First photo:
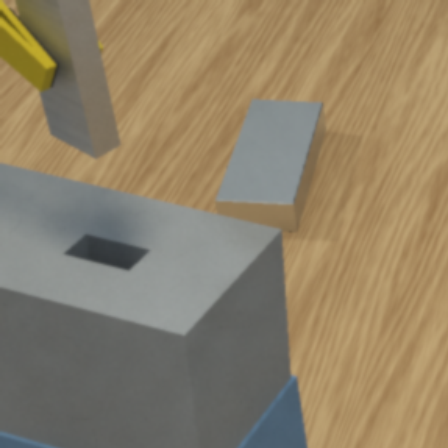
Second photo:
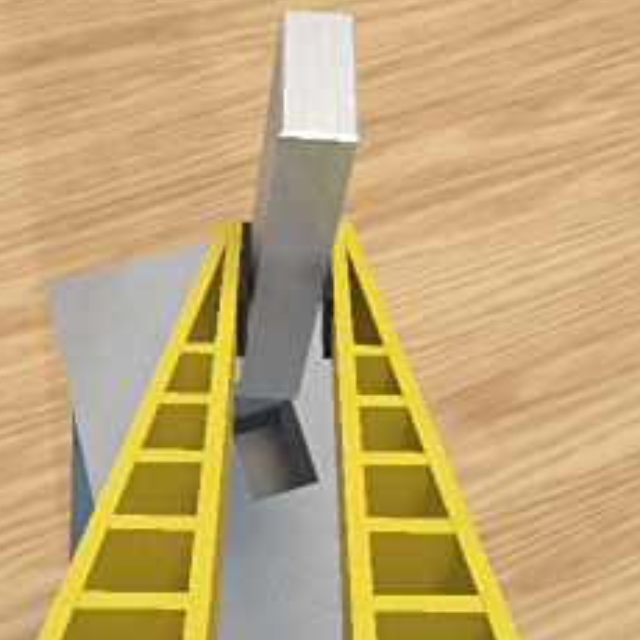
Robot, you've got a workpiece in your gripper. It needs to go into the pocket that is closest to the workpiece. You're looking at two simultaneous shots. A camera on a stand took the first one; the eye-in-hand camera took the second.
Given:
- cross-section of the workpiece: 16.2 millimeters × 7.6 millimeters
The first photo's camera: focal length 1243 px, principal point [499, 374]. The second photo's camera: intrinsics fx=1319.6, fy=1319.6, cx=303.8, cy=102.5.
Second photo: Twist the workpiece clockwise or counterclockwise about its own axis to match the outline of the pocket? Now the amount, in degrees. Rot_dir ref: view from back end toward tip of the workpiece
counterclockwise, 17.9°
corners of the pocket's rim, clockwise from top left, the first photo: [62, 254], [86, 233], [151, 250], [129, 270]
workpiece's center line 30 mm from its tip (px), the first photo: [57, 25]
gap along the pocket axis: 31 mm
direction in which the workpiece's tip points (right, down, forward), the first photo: [-0.02, 0.72, 0.69]
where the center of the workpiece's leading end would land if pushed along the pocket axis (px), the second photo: [269, 437]
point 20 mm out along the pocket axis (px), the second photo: [267, 375]
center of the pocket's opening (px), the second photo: [267, 433]
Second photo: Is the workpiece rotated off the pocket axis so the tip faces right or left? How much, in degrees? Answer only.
left, 5.2°
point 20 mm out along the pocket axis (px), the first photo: [95, 182]
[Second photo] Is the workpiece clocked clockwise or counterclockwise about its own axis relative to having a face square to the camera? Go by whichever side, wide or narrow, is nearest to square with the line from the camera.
counterclockwise
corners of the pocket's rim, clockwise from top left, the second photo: [217, 387], [281, 369], [319, 482], [252, 502]
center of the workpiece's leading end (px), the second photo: [268, 342]
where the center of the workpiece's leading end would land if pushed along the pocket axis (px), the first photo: [104, 251]
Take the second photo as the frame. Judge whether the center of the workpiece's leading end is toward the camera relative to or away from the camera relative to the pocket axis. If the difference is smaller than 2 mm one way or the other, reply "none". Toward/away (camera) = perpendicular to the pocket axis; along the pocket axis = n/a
none
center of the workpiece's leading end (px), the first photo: [85, 141]
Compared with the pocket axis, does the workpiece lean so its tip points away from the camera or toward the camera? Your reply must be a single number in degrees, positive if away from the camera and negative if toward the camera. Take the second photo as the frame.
-1.5
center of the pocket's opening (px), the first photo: [107, 252]
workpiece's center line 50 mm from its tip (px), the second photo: [312, 107]
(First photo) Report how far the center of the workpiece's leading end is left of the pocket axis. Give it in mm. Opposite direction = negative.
1
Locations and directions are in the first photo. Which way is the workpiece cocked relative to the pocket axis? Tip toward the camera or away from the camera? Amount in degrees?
away, 4.3°
